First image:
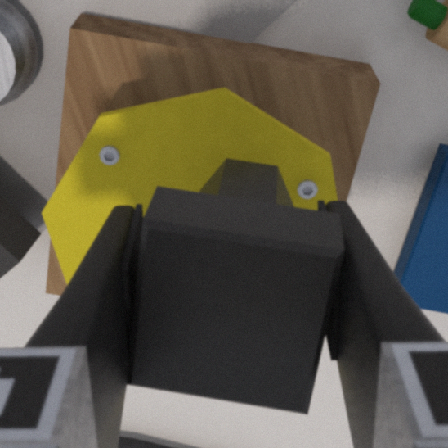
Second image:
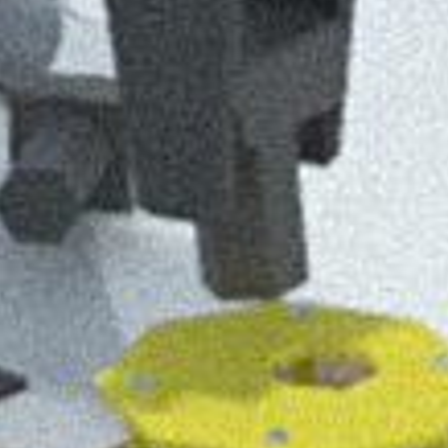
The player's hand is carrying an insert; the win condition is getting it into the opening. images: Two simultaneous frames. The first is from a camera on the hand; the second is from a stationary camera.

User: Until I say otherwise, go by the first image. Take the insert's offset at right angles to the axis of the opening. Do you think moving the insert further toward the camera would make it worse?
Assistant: Yes
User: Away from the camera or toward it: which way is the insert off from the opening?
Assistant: toward
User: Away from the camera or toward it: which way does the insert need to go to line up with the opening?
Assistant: away
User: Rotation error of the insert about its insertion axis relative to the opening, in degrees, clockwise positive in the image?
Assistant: -3
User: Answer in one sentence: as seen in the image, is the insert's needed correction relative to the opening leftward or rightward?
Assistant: Its needed correction is leftward.
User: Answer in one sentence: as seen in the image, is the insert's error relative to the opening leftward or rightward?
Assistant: Its error is rightward.
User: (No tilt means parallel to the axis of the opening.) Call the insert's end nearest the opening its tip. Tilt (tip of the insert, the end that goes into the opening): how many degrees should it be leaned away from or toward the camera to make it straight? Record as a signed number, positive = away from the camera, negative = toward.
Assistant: -4°
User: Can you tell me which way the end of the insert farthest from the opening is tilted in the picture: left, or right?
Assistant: Left
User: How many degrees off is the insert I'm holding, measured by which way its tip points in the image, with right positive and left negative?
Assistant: 4°
